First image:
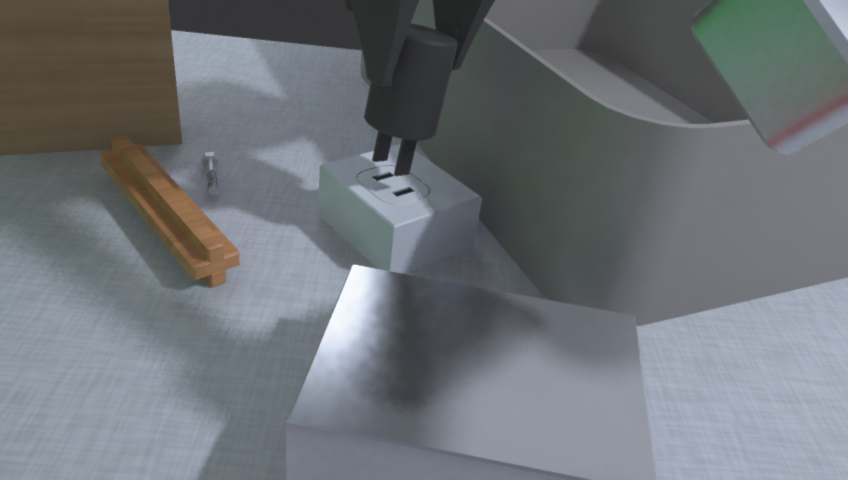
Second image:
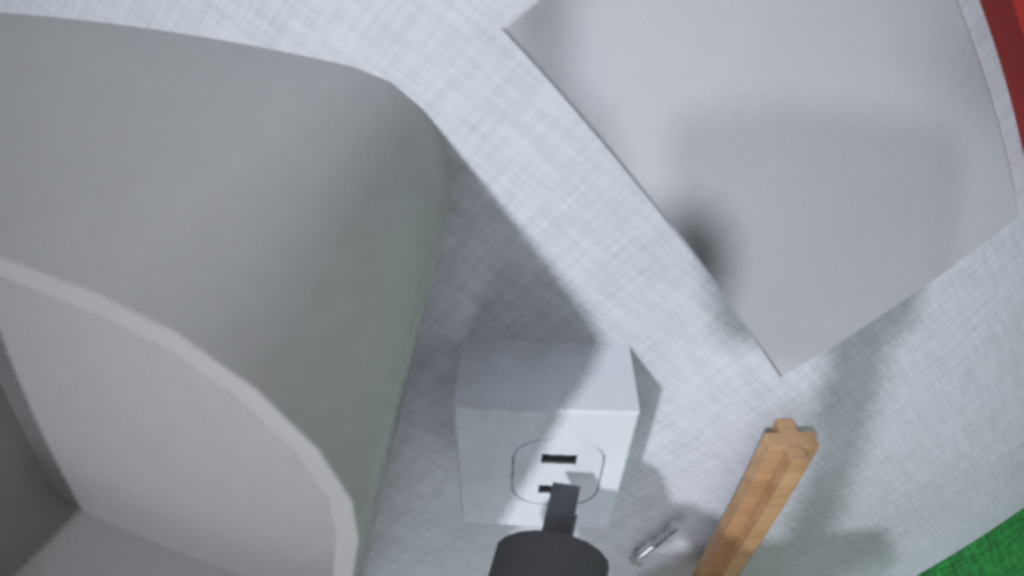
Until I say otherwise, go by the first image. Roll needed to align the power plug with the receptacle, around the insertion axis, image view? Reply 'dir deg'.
cw 3
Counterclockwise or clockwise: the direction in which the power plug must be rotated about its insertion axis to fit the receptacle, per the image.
clockwise
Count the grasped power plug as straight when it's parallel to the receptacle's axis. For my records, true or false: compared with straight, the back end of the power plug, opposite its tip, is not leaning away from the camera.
False
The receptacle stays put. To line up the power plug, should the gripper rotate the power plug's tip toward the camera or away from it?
Rotate the tip 8° away from the camera.
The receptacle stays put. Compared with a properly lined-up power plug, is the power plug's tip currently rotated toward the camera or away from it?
The tip is rotated 8° toward the camera.
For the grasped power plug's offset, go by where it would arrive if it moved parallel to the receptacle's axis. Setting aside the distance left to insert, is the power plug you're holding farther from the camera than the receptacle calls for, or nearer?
Nearer
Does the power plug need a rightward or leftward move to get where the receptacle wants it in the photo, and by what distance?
Rightward, 2 mm
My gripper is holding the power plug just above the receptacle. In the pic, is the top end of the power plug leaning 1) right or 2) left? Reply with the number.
1
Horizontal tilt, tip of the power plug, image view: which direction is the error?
Left
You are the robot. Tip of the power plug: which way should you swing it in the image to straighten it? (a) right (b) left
a
